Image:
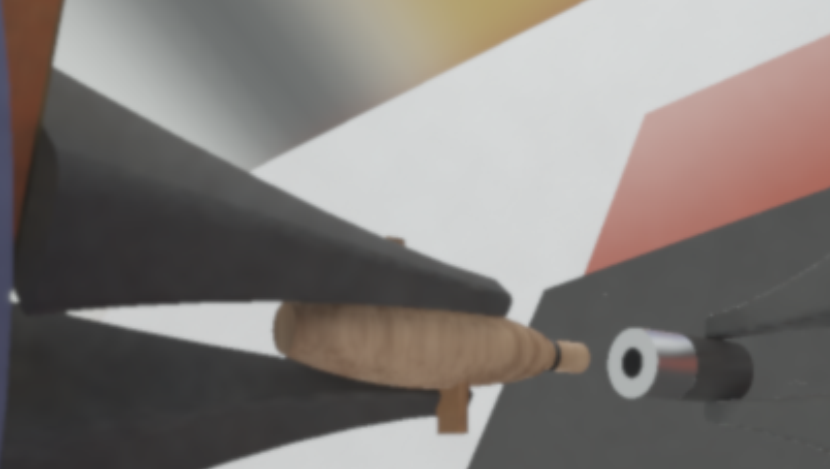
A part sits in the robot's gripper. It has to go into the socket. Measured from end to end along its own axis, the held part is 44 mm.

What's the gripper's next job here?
It's lined up and straight, so guide it straight in.
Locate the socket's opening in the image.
(632, 362)
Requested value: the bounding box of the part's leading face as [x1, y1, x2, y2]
[570, 343, 589, 373]
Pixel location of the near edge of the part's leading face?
(589, 359)
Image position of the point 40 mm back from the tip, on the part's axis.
(318, 332)
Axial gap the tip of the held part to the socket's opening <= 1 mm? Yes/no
no
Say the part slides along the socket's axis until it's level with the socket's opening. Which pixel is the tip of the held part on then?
(631, 363)
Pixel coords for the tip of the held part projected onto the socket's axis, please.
(580, 357)
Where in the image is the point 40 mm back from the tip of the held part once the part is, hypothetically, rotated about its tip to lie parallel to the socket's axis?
(318, 332)
